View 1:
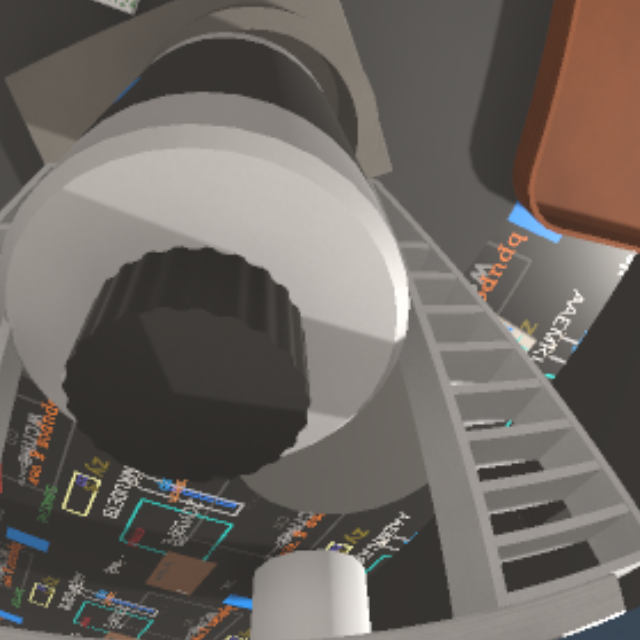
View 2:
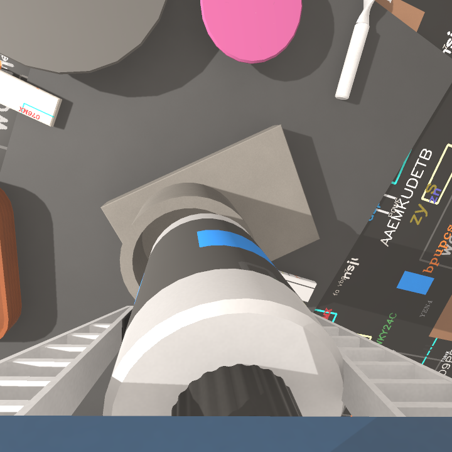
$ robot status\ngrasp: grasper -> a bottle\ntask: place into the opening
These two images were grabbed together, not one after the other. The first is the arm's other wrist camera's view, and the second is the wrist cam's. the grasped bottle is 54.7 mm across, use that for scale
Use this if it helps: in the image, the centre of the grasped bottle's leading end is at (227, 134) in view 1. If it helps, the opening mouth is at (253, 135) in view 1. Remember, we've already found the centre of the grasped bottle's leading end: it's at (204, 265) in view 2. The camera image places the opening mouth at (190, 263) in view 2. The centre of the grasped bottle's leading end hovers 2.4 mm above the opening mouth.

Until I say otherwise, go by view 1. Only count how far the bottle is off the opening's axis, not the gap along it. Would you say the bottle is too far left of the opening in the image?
Yes
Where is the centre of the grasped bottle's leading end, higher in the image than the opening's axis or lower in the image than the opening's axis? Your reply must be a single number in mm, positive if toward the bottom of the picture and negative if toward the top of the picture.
-0.8
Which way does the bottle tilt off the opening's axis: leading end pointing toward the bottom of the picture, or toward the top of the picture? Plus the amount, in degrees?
up, 2.5°
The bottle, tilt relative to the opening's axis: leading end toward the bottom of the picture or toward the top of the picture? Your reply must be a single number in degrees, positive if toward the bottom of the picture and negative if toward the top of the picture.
-2.5
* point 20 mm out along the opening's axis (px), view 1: (253, 157)
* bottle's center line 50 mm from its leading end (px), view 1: (215, 215)
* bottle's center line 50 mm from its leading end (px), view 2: (215, 322)
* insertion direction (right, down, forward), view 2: [-0.14, -0.29, 0.95]
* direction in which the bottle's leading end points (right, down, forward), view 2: [-0.14, -0.25, 0.96]
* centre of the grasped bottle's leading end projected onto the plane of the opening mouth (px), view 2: (204, 263)
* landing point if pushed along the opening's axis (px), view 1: (227, 131)
